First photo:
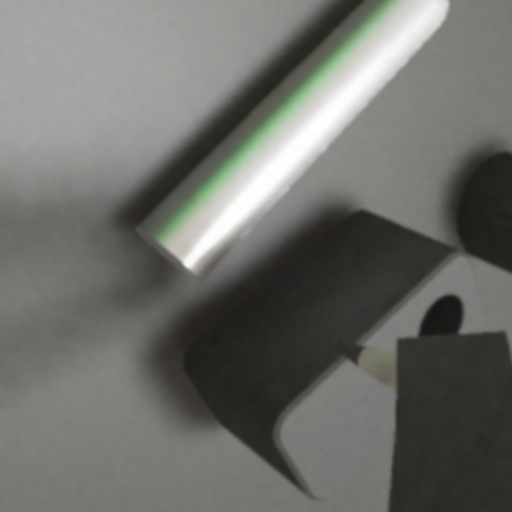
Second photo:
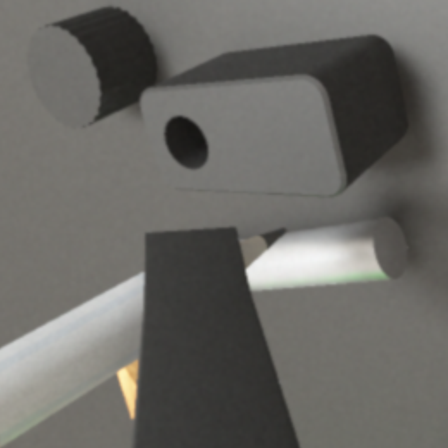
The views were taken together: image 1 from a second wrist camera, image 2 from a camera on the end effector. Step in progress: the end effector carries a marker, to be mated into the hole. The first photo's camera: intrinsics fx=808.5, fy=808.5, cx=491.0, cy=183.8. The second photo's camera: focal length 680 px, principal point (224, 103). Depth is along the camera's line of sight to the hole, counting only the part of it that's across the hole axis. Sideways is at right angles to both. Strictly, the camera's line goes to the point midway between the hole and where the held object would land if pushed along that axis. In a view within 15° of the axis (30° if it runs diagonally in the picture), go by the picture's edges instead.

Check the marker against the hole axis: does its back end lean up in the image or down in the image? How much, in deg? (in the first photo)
Up, 6°

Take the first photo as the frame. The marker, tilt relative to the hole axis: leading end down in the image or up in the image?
Down

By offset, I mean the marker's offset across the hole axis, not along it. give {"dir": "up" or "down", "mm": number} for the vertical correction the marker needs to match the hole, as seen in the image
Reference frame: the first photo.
{"dir": "up", "mm": 16.8}

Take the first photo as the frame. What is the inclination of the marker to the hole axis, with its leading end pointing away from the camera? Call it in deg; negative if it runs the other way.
-7

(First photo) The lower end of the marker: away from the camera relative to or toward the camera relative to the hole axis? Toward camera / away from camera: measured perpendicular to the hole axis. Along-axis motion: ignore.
Toward

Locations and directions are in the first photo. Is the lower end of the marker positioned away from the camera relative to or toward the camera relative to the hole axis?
Toward
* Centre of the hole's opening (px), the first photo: (441, 324)
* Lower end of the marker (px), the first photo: (332, 343)
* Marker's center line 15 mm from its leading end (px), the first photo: (383, 365)
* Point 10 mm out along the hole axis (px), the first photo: (469, 338)
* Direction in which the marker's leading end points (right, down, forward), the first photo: [-0.85, -0.23, 0.48]
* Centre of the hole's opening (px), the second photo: (185, 142)
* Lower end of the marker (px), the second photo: (284, 230)
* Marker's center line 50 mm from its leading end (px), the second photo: (140, 314)
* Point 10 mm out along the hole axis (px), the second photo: (164, 155)
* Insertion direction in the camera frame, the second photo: [0.60, -0.33, 0.73]
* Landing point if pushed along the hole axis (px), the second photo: (289, 225)
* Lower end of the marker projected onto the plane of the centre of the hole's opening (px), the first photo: (325, 339)
